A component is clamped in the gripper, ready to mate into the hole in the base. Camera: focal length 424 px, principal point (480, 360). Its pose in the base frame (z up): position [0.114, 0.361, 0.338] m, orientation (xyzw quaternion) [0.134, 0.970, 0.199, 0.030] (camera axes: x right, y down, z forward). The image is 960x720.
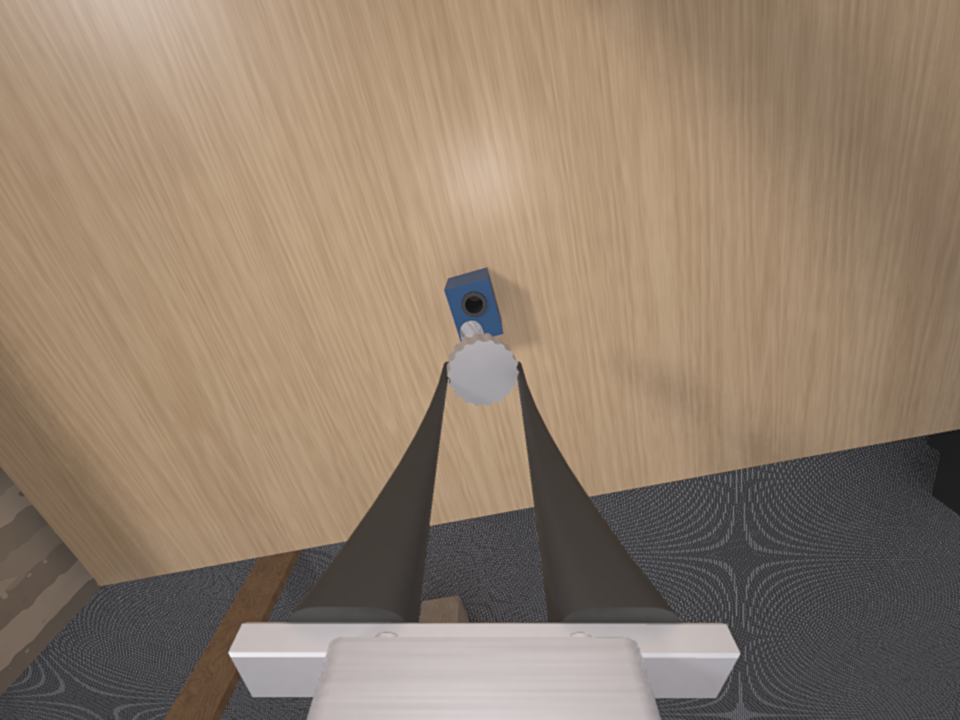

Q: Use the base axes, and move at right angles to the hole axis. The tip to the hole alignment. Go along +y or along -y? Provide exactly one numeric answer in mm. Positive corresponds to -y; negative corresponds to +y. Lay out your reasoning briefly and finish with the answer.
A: Move right ≈ 0.8 mm, along [-0.94, 0.34, 0.00]
Move farther from the camera ≈ 9.6 mm, along [0.34, 0.94, 0.00]
y: 0.8 × 0.34 + 9.6 × 0.94 = 9.3 mm
Answer: -9.3

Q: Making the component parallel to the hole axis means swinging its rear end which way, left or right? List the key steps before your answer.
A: Tip at (471, 331)
50 mm back along its center line: (481, 366)
If it were straight, that would be at (468, 370)
The difference has a component of 12.8 px right
At about 2.38 px/mm, that's 12.8 / 2.38 = 5.4 mm
Its rear end leans asin(5.4 / 50) = 6° that way, so its tip points left
Answer: Left

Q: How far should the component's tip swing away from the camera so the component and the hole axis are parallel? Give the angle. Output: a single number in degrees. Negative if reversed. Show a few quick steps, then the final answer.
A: Tip at (471, 331)
50 mm back along its center line: (481, 366)
If it were straight, that would be at (468, 370)
The difference has a component of 4.8 px closer to the camera
At about 2.17 px/mm, that's 4.8 / 2.17 = 2.2 mm
Its rear end leans asin(2.2 / 50) = 3° that way, so its tip points farther from the camera
Answer: -3

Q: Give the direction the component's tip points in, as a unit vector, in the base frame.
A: [0.12, 0.00, -0.99]

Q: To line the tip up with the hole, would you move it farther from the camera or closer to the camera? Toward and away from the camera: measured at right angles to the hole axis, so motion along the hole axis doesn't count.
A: Farther

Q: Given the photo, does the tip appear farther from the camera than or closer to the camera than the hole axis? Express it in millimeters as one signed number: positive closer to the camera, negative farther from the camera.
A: 9.6

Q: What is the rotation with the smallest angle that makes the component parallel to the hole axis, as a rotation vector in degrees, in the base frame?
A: [0, 7, 0]
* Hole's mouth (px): (474, 304)
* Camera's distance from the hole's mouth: 30.8 cm
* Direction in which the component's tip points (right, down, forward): [-0.11, -0.36, 0.93]

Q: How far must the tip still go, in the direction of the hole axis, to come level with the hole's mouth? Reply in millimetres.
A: Can't tell exactly at this size: about 64 to 95 mm. A closer look would settle it.
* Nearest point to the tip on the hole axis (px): (471, 348)
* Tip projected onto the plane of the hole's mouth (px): (473, 291)
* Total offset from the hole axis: 9.7 mm
